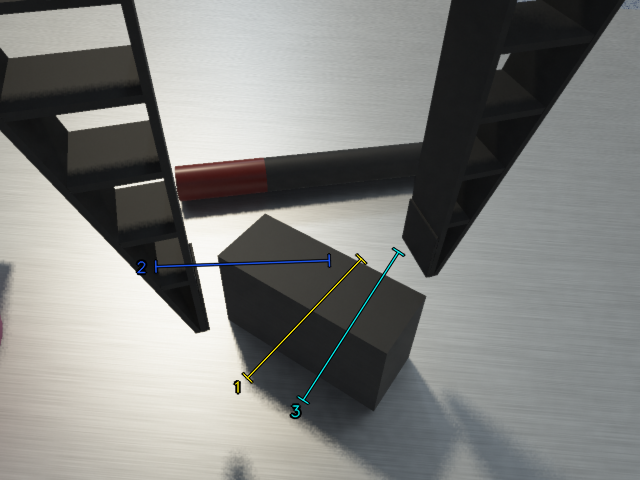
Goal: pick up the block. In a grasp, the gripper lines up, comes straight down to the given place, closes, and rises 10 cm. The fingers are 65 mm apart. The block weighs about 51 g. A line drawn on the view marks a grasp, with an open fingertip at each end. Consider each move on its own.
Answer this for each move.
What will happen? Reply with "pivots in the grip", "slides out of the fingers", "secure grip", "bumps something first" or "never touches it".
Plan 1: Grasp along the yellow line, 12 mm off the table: secure grip
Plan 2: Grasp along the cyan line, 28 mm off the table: secure grip
